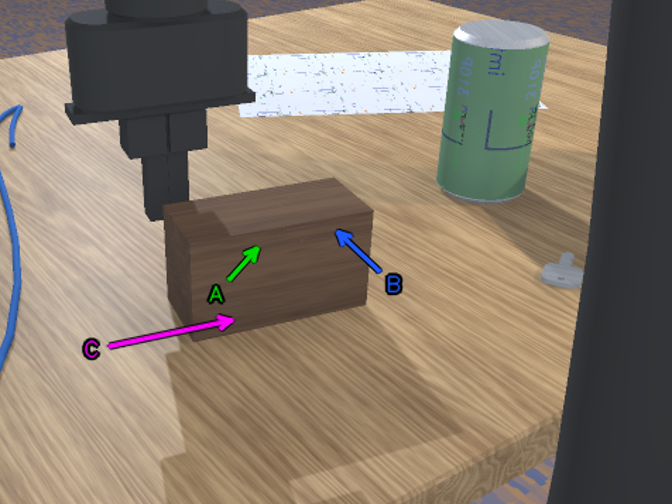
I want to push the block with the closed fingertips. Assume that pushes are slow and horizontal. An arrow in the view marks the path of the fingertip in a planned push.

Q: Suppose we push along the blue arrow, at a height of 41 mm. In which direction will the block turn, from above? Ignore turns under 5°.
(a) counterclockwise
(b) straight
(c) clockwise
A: a
